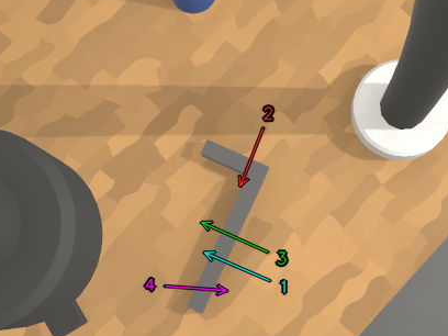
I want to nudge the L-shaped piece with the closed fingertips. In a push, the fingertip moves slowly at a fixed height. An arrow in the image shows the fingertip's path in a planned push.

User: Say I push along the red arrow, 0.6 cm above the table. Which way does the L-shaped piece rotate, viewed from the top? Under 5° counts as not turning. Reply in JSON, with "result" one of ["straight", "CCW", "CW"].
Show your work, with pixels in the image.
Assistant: The push goes from [263, 128] to [240, 185].
In the image, it goes mostly down.
The center of mass is at [228, 216].
The push's line passes through the center of mass.
Pushing down, through the center of mass, slides it with almost no turn.
Answer: {"result": "straight"}
